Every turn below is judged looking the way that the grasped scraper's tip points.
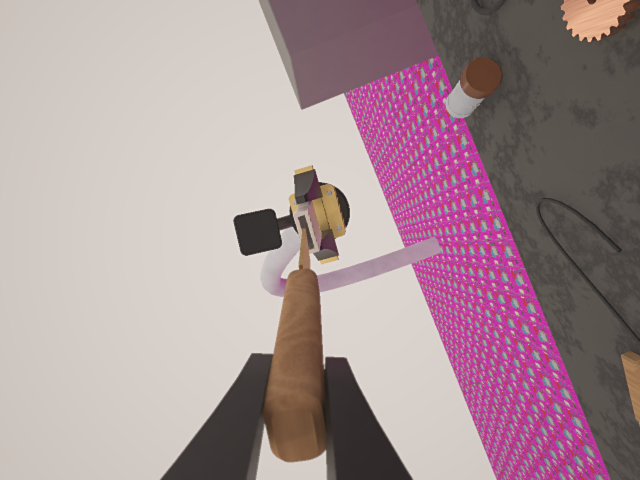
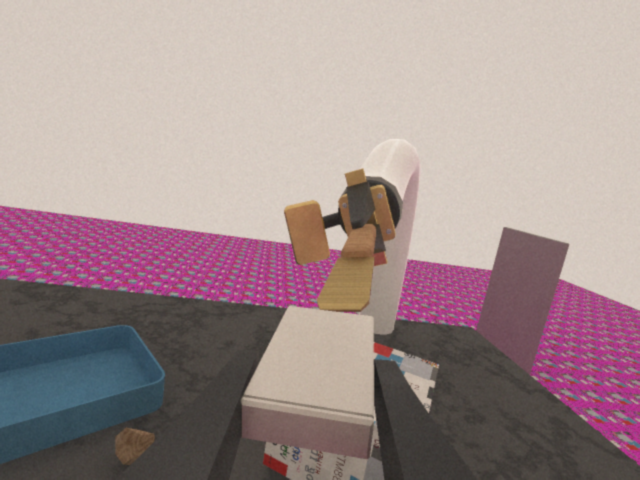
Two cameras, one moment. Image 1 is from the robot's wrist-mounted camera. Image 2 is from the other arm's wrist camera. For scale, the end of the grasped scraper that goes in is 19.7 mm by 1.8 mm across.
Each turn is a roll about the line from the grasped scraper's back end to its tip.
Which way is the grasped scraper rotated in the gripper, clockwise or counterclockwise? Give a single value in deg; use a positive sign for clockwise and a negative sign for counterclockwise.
-11.8
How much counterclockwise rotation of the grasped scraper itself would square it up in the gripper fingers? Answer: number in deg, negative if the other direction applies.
-11.8
